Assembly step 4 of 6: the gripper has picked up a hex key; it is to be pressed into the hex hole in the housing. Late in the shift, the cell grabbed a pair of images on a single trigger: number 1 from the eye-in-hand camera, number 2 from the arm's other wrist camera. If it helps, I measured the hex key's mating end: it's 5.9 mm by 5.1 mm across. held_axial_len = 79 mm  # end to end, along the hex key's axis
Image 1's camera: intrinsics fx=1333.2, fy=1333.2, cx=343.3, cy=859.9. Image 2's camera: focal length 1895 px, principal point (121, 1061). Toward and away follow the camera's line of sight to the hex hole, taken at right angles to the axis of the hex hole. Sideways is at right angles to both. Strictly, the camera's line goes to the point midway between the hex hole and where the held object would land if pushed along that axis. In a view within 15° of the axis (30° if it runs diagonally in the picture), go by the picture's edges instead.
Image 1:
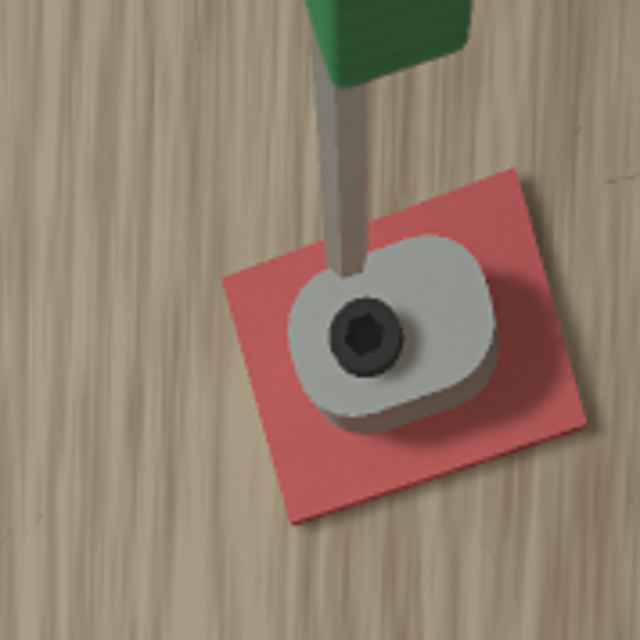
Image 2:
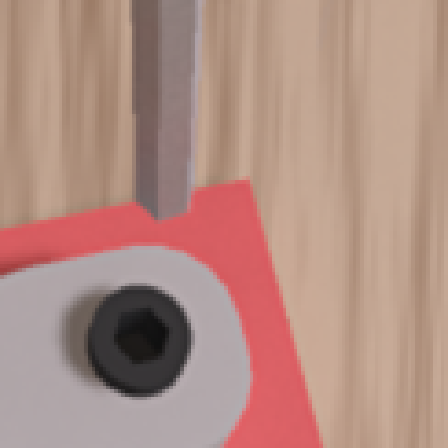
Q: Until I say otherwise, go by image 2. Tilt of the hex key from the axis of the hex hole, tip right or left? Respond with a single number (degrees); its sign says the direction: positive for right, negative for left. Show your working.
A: Tip at (164, 193)
30 mm back along its center line: (167, 23)
If it were straight, that would be at (233, 11)
The difference has a component of 57.2 px left
At about 12.86 px/mm, that's 57.2 / 12.86 = 4.4 mm
Its top leans asin(4.4 / 30) = 8° that way, so its tip points right
Answer: +8
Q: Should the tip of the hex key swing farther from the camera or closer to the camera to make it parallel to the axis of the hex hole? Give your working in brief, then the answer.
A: Tip at (164, 193)
30 mm back along its center line: (167, 23)
If it were straight, that would be at (233, 11)
The difference has a component of 36.8 px closer to the camera
At about 12.06 px/mm, that's 36.8 / 12.06 = 3.1 mm
Its top leans asin(3.1 / 30) = 6° that way, so its tip points farther from the camera
Answer: Closer
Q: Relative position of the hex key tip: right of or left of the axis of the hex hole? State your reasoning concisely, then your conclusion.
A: Tip at (164, 193), hex hole at (141, 335)
Gap along the axis ≈ 31.5 mm
Pushed straight in, it lands at (112, 329)
Its miss has a component of 29.2 px left
Scale that way ≈ 9.08 px/mm
Offset = 29.2 / 9.08 = 3.2 mm
Answer: Left
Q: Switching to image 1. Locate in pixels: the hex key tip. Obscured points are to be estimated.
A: (346, 258)
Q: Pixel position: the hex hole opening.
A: (364, 334)
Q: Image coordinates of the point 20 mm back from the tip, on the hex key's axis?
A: (344, 185)
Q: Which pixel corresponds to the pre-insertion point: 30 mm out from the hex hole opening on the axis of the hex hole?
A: (325, 261)
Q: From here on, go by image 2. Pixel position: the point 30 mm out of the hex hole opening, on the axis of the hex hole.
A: (195, 208)
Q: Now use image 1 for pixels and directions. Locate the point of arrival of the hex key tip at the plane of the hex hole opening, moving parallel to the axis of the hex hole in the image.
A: (384, 336)
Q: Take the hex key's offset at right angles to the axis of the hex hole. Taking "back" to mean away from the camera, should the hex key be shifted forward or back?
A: back
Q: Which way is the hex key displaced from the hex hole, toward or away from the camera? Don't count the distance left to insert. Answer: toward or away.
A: toward
